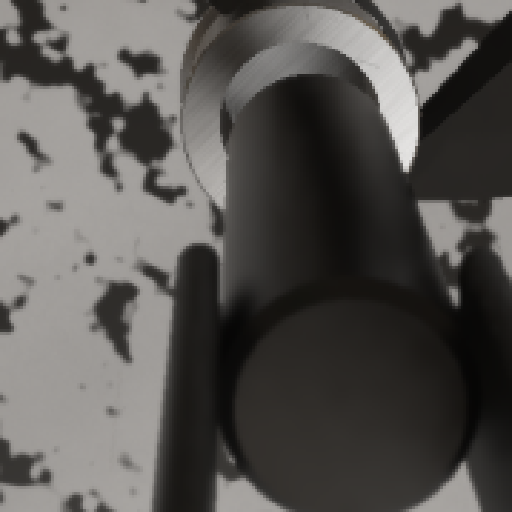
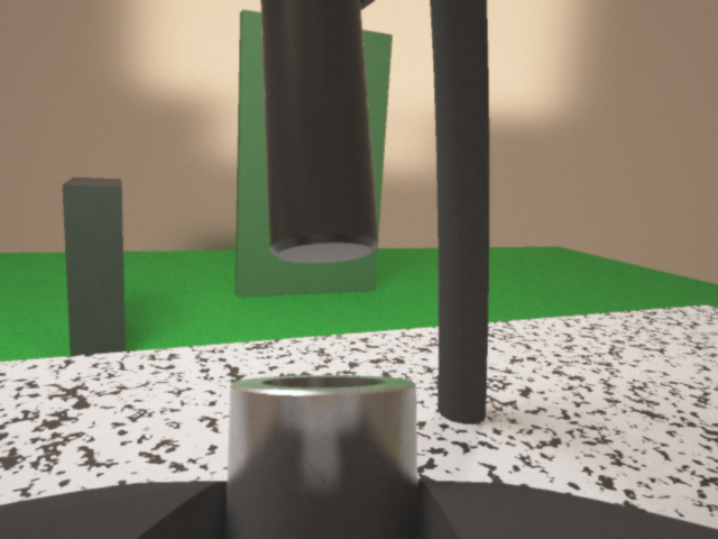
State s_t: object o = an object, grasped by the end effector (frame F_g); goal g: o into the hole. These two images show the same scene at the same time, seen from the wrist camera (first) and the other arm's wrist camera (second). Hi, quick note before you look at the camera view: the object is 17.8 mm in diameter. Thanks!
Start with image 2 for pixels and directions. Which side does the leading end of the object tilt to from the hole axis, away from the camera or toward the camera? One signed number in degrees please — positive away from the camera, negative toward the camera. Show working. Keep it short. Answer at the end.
If it were straight, the object would be seen about 98° from end-on
It's seen about 102° from end-on
Its tail end leans 102 - 98 = 4° away from the camera, so its leading end points toward the camera
Final answer: -4

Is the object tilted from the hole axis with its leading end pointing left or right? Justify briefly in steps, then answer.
Leading end at (324, 253)
30 mm back along its center line: (315, 84)
If it were straight, that would be at (326, 79)
The difference has a component of 10.9 px left
At about 5.83 px/mm, that's 10.9 / 5.83 = 1.9 mm
Its tail end leans asin(1.9 / 30) = 4° that way, so its leading end points right
Final answer: right
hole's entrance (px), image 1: (300, 122)
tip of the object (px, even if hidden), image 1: (309, 152)
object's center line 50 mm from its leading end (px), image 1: (338, 335)
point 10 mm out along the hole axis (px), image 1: (303, 137)
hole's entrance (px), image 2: (324, 381)
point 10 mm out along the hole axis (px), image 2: (324, 318)
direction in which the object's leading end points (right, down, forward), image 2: [0.07, 0.98, -0.18]
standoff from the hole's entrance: 20.5 mm
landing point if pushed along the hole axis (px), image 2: (323, 381)
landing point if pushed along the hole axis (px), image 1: (303, 119)

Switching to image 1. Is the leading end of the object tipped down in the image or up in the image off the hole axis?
up

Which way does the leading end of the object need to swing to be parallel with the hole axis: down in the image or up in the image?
down

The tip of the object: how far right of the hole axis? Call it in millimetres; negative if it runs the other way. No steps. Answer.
0.4

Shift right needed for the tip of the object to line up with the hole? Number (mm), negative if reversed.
-0.4
